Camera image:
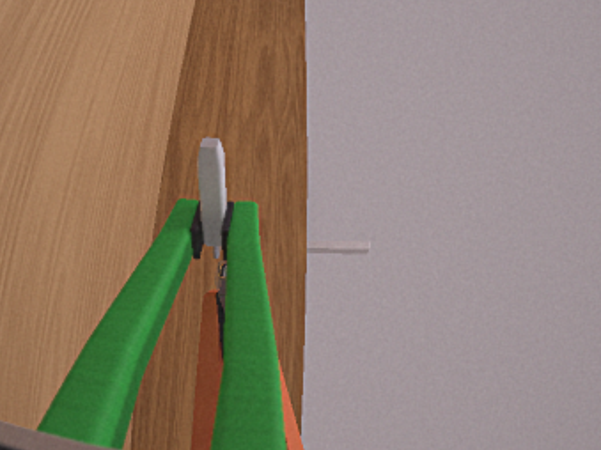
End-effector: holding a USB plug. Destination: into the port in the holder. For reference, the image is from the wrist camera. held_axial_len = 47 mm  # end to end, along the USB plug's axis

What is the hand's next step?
Swing the USB plug's rear end 9° left and 3° to the far side, pivoting on its tip. Shift the USB plug 0.9 mm right and 2.6 mm to the far side. Then guide it straight in.
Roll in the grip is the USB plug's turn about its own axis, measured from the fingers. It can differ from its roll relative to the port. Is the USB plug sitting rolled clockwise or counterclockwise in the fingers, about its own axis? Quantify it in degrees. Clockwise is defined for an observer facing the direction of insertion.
Unclear from this view: probably between 5° clockwise and 27° counterclockwise. A closer look or another angle would help.
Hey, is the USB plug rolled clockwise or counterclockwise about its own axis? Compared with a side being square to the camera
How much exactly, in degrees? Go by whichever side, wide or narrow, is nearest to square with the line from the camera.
Unclear from this view: somewhere between 27° clockwise and 5° counterclockwise. A closer look or another angle would help.
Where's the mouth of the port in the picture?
(224, 270)
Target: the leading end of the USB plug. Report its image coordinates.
(216, 252)
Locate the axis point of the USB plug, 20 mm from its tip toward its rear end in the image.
(213, 210)
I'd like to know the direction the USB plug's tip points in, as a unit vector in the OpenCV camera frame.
[0.00, 0.88, 0.48]
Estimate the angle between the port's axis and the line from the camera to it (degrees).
50
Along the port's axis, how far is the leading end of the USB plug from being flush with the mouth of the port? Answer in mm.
12.1 mm
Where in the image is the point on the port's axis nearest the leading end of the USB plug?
(218, 247)
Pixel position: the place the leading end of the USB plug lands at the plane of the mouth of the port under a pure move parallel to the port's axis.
(223, 274)
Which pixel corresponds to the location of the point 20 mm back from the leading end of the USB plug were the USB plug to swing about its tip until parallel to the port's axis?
(205, 210)
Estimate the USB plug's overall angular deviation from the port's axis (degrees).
9
